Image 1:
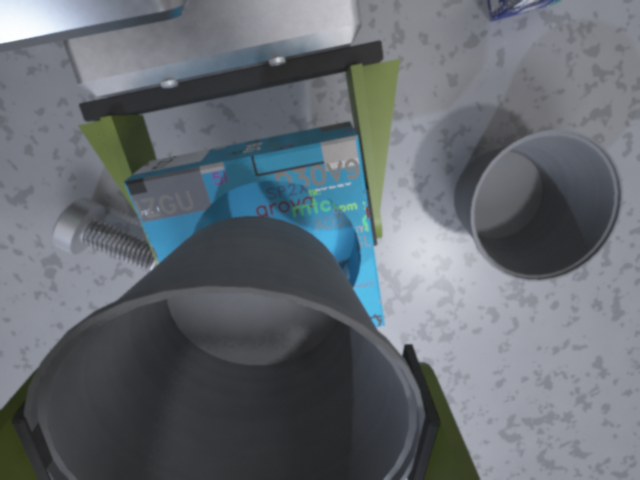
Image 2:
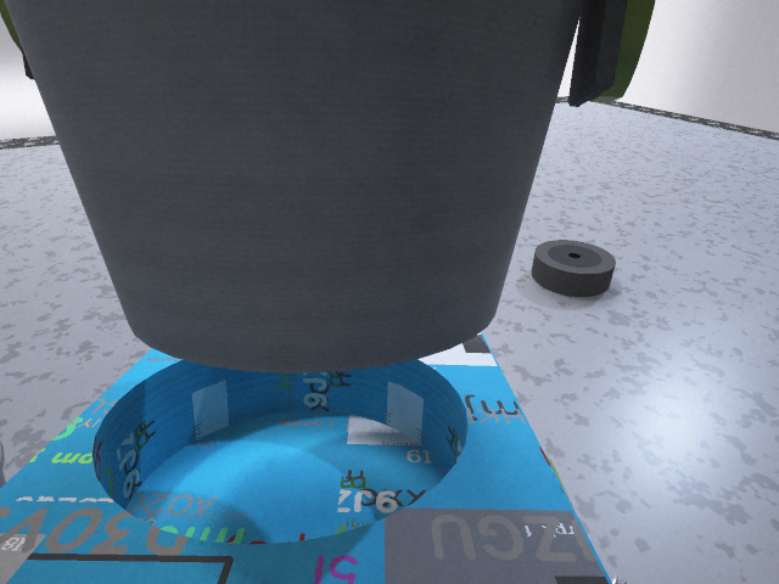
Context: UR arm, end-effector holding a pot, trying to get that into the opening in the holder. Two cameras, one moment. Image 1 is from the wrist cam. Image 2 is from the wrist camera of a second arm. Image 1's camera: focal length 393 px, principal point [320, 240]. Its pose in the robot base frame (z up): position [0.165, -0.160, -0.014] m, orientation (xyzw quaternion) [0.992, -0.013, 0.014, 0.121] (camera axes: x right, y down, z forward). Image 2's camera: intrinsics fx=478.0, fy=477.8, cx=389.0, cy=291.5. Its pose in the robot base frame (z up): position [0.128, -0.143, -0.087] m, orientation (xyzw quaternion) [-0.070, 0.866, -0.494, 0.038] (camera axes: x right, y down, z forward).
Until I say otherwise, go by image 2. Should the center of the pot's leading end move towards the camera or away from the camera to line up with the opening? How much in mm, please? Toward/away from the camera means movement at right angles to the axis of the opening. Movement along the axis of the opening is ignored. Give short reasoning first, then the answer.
Image 2: leading end at [321, 293], opening at [293, 404]
Image 1: leading end at [256, 298], opening at [276, 262]
Let g be the gap along the axis, d the offset away from image 2's camera, and s the offset to the right in image 2
s ≈ 4.8 mm
In image 2 it looks 16.7 mm out along the axis: 0.86 g + 0.51 d - 0.02 s = 16.7
In image 1 it looks -4.6 mm across the axis (right is positive): 0.48 d - 0.88 s = -4.6
Solving: g = 20.0 mm, d = -0.8 mm
Answer: away, 0.8 mm
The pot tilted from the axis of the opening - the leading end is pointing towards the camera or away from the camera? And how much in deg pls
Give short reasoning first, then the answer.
Leading end at [321, 293]
30 mm back along its center line: [315, 87]
If it were straight, that would be at [320, 87]
The difference has a component of 0.2 px away from the camera
At about 0.69 px/mm, that's 0.2 / 0.69 = 0.3 mm
Its back end leans asin(0.3 / 30) = 1° that way, so its leading end points towards the camera
Answer: towards, 1°
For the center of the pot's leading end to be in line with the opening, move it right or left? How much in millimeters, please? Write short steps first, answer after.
Leading end at [321, 293], opening at [293, 404]
Gap along the axis ≈ 20.1 mm
Pushed straight in, it lands at [322, 405]
Its miss has a component of 28.4 px right
Scale that way ≈ 5.96 px/mm
Offset = 28.4 / 5.96 = 4.8 mm
Answer: left, 4.8 mm
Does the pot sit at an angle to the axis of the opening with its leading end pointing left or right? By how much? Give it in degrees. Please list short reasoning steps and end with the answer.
Leading end at [321, 293]
30 mm back along its center line: [315, 87]
If it were straight, that would be at [320, 87]
The difference has a component of 4.7 px left
At about 7.32 px/mm, that's 4.7 / 7.32 = 0.6 mm
Its back end leans asin(0.6 / 30) = 1° that way, so its leading end points right
Answer: right, 1°
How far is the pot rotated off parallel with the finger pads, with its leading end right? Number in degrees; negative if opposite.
1
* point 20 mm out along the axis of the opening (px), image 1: [272, 295]
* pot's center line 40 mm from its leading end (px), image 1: [240, 408]
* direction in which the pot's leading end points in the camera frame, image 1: [-0.06, -0.45, 0.89]
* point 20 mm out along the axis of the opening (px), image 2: [290, 293]
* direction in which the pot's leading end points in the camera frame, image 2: [-0.02, 0.95, 0.30]
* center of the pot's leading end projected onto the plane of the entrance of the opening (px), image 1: [262, 264]
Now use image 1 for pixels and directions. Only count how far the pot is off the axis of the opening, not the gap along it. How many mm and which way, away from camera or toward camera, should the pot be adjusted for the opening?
1.7 mm toward the camera.
